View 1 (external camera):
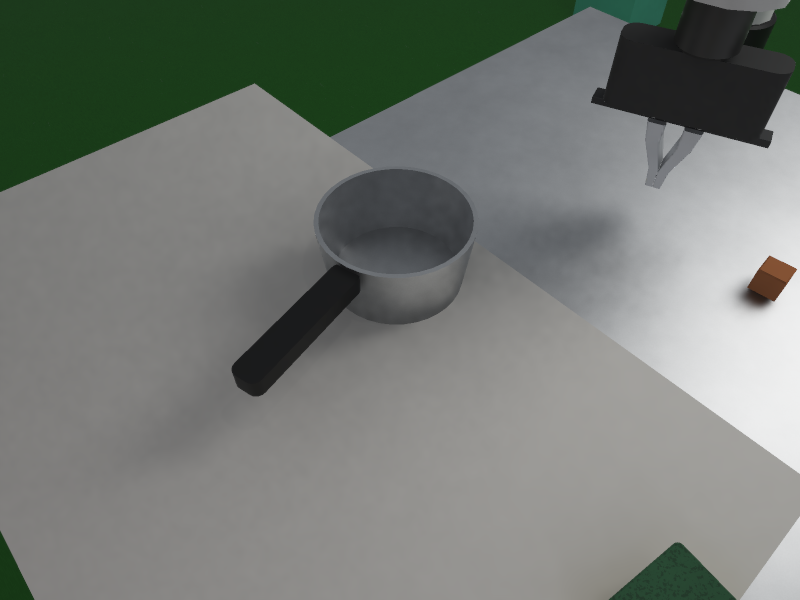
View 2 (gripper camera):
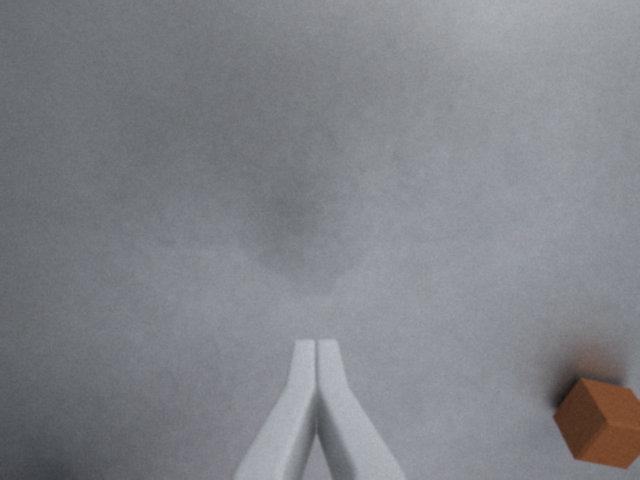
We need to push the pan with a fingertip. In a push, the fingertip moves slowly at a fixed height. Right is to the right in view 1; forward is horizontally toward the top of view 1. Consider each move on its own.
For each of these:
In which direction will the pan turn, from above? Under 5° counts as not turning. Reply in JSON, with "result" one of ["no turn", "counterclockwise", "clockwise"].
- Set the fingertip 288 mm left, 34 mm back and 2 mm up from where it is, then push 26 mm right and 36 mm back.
{"result": "counterclockwise"}
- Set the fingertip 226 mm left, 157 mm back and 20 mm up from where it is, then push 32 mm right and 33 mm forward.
{"result": "counterclockwise"}
